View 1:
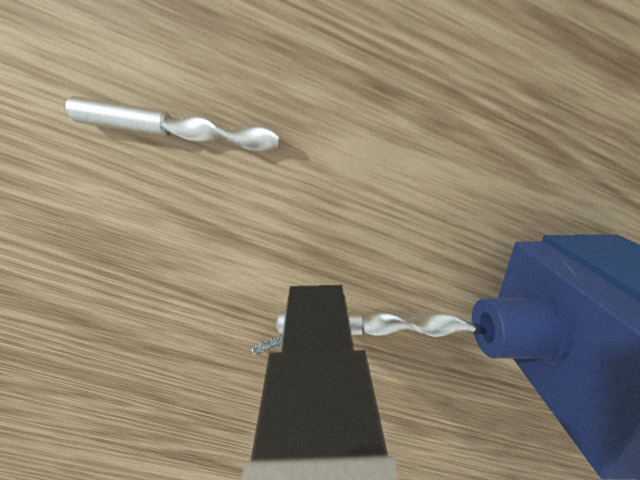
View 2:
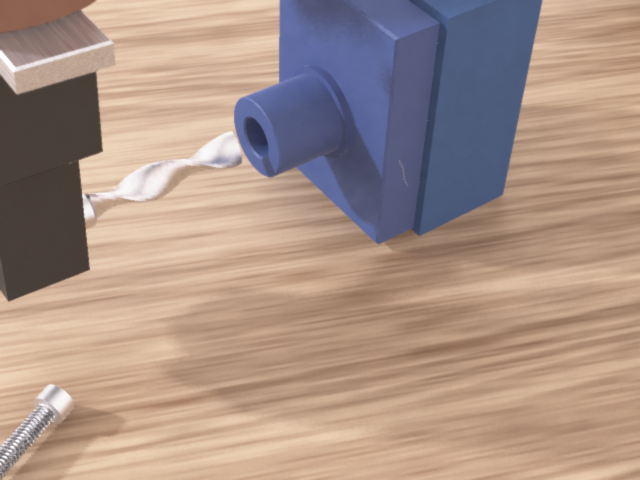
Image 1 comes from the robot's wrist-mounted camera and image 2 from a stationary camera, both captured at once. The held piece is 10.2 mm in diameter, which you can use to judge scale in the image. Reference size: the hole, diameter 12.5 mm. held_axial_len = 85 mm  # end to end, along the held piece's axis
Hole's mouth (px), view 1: (485, 327)
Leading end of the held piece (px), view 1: (469, 325)
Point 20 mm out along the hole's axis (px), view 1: (439, 327)
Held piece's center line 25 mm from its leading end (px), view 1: (412, 324)
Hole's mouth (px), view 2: (255, 138)
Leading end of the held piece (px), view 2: (236, 147)
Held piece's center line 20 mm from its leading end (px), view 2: (176, 172)
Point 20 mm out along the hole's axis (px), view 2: (197, 161)
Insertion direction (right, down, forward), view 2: [0.81, -0.38, 0.44]
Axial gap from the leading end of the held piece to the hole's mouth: 6.7 mm
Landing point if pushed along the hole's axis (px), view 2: (255, 139)
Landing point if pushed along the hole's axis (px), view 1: (485, 325)
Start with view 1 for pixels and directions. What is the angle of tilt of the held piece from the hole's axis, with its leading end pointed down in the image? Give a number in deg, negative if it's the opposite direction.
1.2
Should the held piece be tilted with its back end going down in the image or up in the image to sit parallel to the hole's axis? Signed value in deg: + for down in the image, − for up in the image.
1.2
